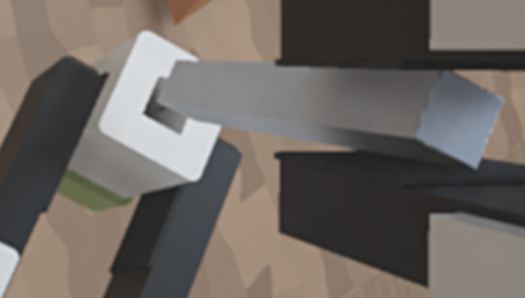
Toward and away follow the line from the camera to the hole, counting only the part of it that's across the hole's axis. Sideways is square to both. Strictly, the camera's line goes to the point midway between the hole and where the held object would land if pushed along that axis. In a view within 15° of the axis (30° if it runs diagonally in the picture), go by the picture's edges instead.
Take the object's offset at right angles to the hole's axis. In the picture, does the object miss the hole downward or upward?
It misses upward in the picture.
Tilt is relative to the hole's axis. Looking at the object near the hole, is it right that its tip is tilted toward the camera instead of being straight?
No
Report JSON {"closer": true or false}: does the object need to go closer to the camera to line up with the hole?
{"closer": false}
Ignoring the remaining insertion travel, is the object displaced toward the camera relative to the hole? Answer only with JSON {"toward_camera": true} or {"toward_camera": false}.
{"toward_camera": true}
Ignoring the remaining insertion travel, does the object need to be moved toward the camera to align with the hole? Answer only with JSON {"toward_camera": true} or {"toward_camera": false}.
{"toward_camera": false}
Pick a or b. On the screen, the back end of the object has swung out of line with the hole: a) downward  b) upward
a
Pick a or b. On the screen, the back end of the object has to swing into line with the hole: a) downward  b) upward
b
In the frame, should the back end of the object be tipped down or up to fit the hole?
up
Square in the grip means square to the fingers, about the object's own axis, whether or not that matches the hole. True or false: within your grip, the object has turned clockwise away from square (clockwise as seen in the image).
True
